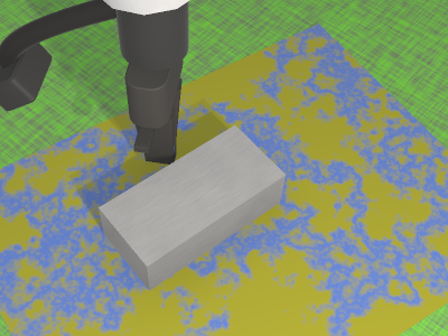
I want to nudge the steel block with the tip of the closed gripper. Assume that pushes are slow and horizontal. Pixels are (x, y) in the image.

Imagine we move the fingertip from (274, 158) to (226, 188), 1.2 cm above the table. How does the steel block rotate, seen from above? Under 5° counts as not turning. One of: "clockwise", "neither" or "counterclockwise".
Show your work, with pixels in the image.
In the image, it goes mostly left.
The center of mass is at (193, 205).
The push's line passes through the center of mass.
Pushing left, through the center of mass, slides it with almost no turn.
Answer: neither
